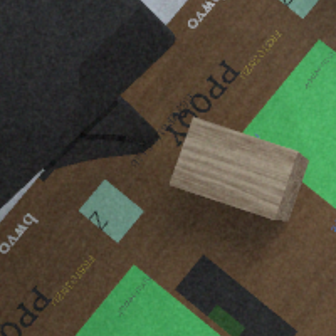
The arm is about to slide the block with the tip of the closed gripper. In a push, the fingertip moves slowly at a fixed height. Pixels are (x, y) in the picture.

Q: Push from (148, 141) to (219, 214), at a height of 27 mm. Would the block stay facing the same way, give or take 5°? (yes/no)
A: no
